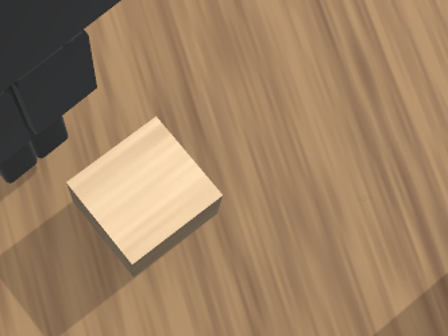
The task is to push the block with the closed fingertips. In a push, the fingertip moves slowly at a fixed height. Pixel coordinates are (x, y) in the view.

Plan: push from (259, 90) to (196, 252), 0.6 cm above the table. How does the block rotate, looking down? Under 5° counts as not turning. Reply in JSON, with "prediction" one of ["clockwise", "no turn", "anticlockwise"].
{"prediction": "clockwise"}
